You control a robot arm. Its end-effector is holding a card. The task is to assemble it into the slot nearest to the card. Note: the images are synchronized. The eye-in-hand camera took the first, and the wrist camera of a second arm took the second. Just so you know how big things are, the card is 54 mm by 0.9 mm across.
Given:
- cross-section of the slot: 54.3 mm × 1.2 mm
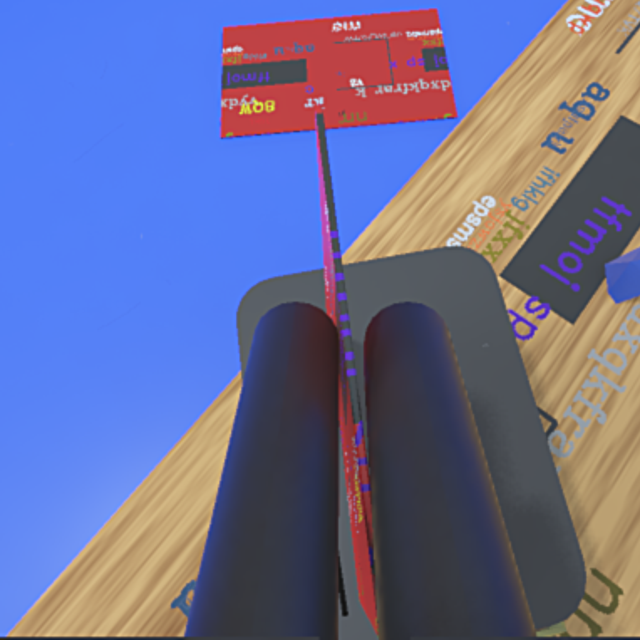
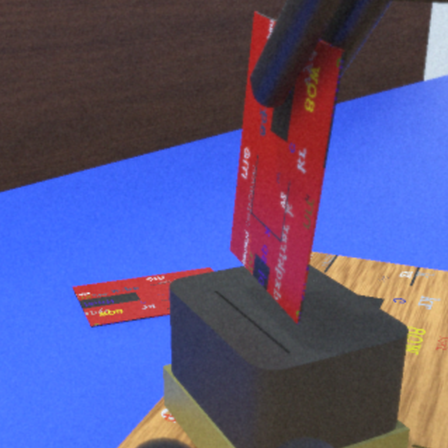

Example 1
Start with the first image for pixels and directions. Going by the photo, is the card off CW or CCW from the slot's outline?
It's off 3° CW.
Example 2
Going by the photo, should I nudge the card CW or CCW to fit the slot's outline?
Nudge it 3° CCW.
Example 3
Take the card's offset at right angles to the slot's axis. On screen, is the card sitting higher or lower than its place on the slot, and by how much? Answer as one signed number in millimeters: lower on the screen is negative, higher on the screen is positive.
+1.8 mm
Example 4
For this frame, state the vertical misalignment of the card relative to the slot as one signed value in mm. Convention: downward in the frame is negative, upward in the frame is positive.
+1.8 mm
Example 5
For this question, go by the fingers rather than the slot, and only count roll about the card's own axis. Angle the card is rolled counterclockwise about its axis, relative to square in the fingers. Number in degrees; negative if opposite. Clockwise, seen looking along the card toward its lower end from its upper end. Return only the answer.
+7
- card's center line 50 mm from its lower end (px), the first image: (344, 396)
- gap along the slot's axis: 12.3 mm
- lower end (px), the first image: (343, 443)
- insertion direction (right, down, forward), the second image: [-0.01, 0.91, 0.42]
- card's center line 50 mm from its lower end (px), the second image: (279, 147)
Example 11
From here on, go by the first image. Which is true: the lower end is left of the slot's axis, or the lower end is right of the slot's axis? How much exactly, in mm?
right, 4.9 mm
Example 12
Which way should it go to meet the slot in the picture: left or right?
Left
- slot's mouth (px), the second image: (249, 319)
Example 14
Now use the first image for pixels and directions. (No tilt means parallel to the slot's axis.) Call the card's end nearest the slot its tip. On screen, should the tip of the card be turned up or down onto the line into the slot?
down
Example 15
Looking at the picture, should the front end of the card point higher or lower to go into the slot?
lower
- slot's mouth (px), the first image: (323, 468)
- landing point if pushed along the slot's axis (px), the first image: (346, 458)
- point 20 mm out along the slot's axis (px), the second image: (250, 267)
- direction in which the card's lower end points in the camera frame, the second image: [-0.09, 0.86, 0.50]
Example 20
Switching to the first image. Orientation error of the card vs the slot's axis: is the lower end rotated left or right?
left
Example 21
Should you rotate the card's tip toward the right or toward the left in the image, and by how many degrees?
Toward the right, 3°
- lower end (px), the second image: (261, 284)
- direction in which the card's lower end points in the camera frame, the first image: [0.00, 0.46, 0.89]
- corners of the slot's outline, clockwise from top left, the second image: (215, 292), (218, 291), (289, 351), (286, 352)
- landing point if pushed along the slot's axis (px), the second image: (260, 315)
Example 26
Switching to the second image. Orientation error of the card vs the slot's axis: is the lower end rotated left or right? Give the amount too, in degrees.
left, 5°
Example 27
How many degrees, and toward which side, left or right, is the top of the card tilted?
5 degrees, right
